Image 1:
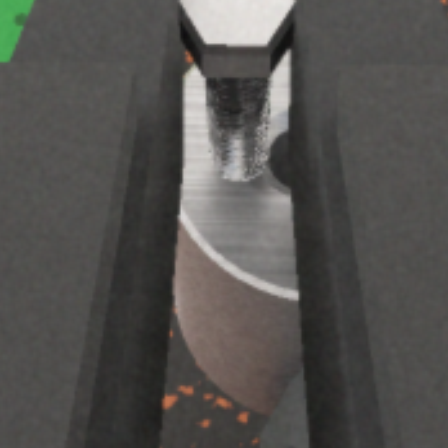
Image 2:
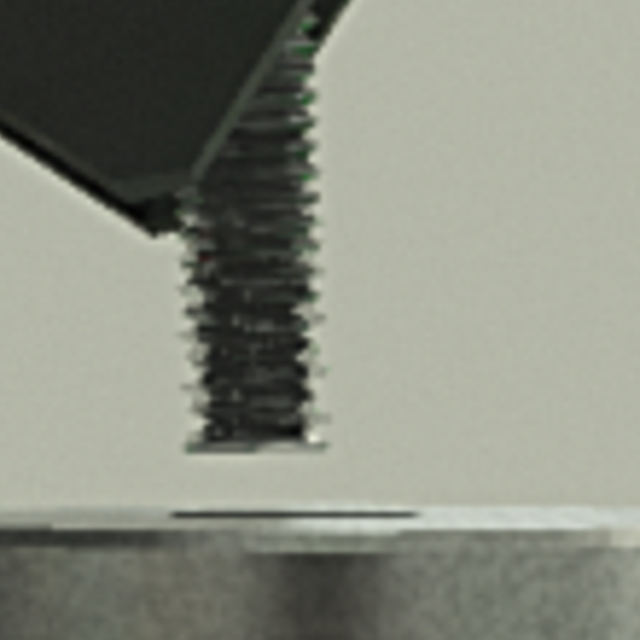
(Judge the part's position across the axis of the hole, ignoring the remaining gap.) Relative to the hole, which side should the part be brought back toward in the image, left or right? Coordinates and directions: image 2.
Right

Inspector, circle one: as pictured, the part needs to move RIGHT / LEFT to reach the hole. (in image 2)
Right

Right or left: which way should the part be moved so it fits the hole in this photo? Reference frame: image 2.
right

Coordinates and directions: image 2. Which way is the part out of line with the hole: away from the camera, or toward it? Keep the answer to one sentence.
It is out of line away from the camera.

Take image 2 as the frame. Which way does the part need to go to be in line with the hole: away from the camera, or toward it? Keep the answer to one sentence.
It needs to go toward the camera.

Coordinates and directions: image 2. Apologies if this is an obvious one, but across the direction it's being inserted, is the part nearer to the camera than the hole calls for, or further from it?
further

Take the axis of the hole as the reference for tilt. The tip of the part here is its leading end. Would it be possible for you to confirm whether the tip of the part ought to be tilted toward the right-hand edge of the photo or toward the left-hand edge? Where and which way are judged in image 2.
It ought to be tilted toward the left-hand edge.

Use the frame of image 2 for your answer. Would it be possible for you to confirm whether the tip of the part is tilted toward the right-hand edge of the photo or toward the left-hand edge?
It is tilted toward the right-hand edge.

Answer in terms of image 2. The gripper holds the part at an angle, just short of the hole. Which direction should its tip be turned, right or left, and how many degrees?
Left, 2 degrees
